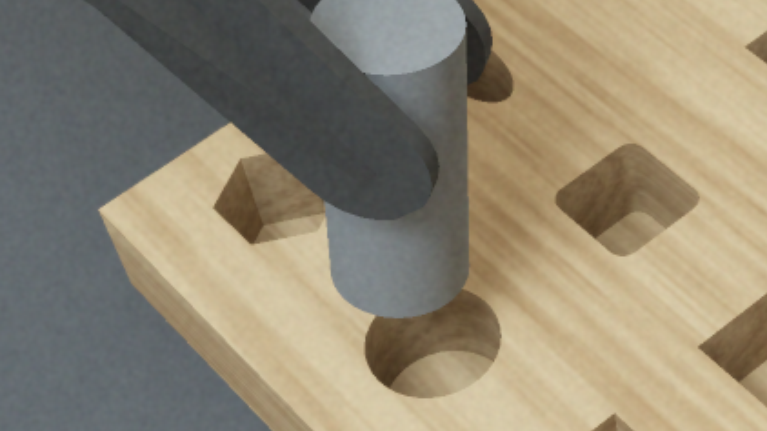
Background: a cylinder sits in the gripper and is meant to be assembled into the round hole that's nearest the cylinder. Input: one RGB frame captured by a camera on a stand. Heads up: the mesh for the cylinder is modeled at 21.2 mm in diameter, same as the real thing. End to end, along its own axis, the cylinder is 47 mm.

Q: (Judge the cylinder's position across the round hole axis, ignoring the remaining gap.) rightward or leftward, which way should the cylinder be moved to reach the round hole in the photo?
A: rightward
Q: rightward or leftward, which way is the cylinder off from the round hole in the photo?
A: leftward
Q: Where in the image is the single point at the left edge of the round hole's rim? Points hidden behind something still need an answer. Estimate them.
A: [365, 358]
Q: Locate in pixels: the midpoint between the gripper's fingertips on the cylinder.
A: [440, 140]
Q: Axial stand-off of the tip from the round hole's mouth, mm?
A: 12 mm
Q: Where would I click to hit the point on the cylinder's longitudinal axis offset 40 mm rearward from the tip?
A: [389, 65]
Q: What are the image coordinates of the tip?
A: [400, 267]
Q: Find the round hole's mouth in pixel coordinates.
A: [432, 340]
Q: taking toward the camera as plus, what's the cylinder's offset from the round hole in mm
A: -6 mm
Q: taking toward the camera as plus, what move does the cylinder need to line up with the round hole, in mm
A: +6 mm
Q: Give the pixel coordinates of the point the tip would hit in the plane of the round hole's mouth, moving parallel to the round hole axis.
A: [412, 314]
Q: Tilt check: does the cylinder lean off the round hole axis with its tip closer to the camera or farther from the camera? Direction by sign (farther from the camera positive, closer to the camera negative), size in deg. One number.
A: -5
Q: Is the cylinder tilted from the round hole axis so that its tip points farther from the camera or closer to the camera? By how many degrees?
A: closer, 5°
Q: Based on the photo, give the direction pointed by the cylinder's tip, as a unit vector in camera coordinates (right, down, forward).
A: [-0.05, 0.67, 0.74]
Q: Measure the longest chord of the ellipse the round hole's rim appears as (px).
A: 138 px
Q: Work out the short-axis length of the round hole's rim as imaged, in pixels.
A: 110 px
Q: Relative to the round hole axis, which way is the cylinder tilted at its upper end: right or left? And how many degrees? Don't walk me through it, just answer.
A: right, 8°
